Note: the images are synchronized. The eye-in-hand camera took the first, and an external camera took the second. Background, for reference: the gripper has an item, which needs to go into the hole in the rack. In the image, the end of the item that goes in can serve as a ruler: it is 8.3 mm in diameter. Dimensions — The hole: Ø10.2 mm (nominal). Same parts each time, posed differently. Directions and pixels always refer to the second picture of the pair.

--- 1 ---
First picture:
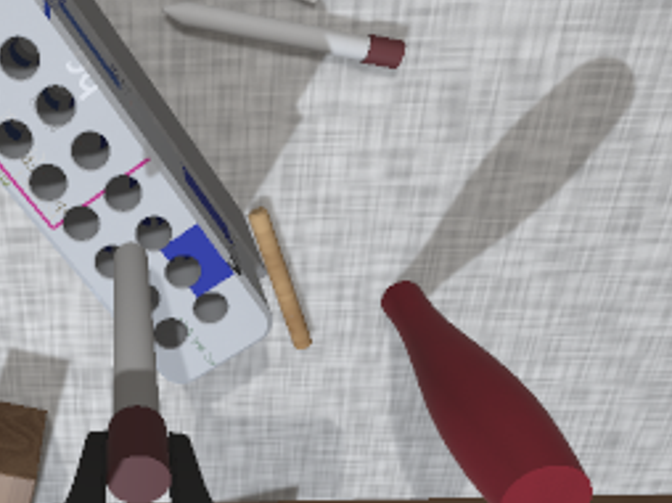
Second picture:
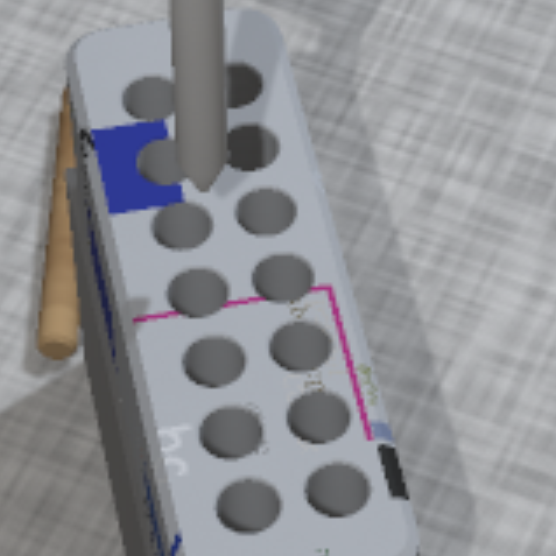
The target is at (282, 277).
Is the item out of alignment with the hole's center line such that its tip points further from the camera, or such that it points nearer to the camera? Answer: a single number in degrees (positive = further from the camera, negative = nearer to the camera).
-2
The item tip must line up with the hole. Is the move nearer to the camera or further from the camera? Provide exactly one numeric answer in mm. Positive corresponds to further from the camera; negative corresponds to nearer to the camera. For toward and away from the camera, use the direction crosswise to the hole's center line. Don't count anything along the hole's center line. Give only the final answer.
-5.2
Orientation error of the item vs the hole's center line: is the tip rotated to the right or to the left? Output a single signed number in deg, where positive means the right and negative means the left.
-1
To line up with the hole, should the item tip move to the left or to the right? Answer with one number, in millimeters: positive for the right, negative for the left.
+12.4
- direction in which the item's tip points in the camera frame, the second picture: [-0.03, 0.64, 0.77]

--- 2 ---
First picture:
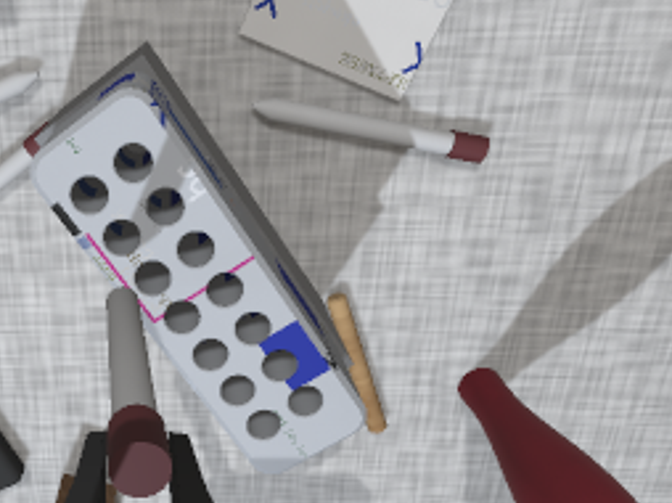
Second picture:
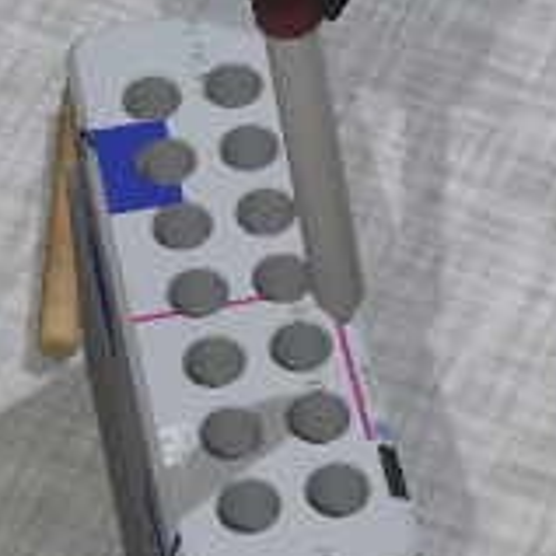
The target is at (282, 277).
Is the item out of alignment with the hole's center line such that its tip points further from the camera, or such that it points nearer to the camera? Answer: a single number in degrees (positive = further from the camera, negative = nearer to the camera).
+1
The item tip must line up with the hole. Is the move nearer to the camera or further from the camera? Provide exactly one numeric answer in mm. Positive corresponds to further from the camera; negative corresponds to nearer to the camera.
+17.8
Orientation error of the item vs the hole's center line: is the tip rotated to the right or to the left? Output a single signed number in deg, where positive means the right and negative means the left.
+6
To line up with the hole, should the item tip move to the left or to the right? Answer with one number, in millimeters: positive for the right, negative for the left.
-10.0
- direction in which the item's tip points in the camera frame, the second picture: [0.08, 0.59, 0.80]

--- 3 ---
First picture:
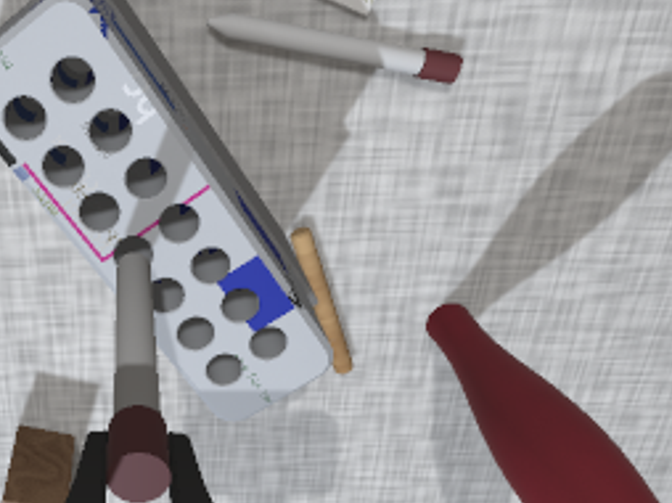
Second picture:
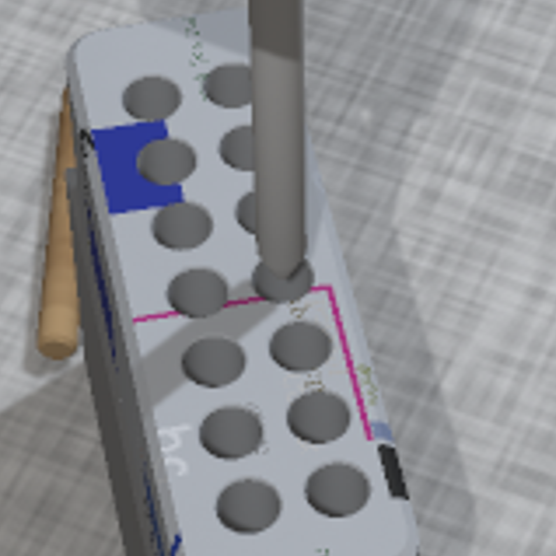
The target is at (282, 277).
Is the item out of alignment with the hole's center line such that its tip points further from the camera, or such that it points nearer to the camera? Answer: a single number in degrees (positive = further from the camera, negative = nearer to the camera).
0
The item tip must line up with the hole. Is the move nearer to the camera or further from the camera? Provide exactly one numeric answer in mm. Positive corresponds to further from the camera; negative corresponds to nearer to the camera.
0.0
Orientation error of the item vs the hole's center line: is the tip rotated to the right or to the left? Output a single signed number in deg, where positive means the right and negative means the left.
0
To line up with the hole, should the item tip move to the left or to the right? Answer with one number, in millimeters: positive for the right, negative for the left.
0.0
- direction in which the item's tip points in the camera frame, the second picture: [-0.02, 0.60, 0.80]

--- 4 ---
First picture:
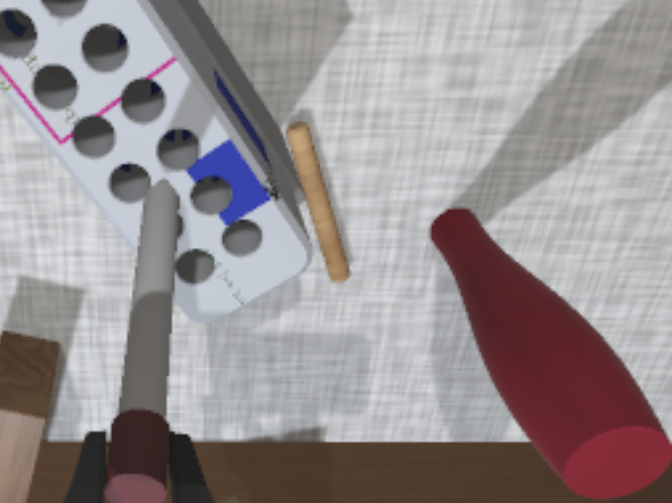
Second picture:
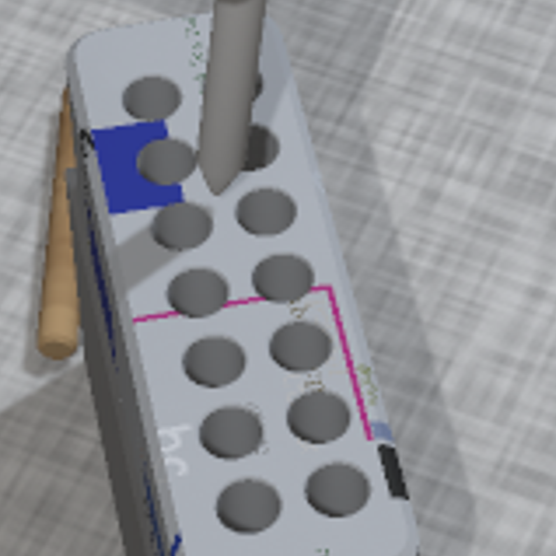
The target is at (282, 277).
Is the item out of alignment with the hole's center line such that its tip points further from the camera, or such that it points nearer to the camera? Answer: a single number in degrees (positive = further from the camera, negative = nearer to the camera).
-7
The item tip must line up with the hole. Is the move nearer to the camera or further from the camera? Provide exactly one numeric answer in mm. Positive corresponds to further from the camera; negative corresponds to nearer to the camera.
-16.2
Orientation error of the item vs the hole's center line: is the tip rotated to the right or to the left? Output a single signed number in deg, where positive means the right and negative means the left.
-7
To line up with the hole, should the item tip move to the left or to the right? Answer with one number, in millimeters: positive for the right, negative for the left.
+10.5
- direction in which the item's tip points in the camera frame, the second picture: [-0.13, 0.70, 0.70]

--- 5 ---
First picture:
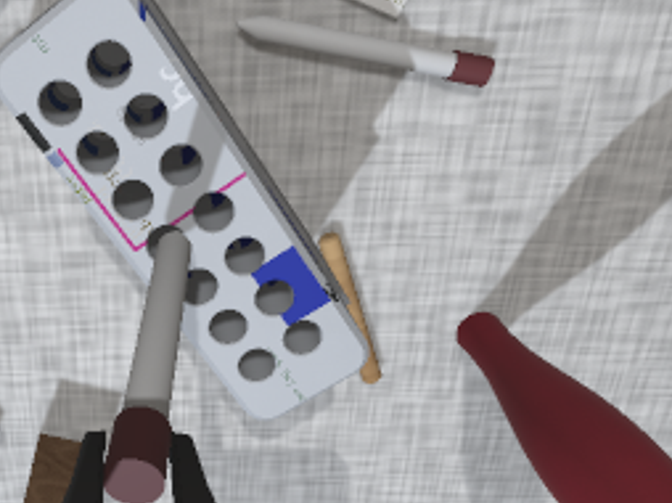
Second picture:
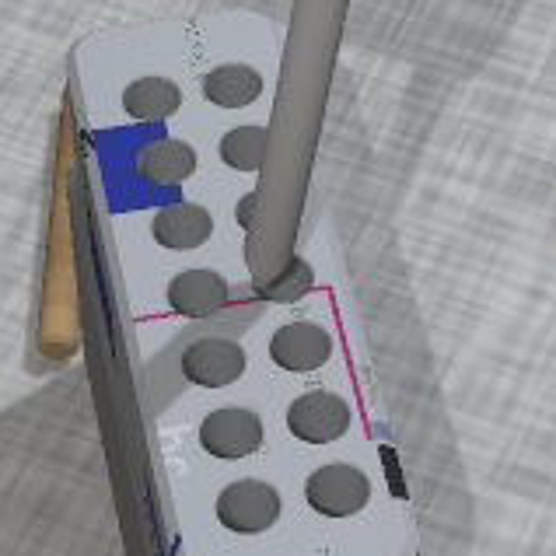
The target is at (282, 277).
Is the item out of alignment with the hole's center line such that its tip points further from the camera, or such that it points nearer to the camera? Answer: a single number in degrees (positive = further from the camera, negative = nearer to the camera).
-3
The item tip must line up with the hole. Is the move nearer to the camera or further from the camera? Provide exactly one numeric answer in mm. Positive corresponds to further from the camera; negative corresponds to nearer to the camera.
+1.6
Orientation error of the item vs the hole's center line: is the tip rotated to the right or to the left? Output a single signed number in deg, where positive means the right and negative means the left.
-9
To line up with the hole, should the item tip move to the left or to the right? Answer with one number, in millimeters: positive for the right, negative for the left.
+3.6
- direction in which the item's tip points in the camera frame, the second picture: [-0.17, 0.65, 0.74]
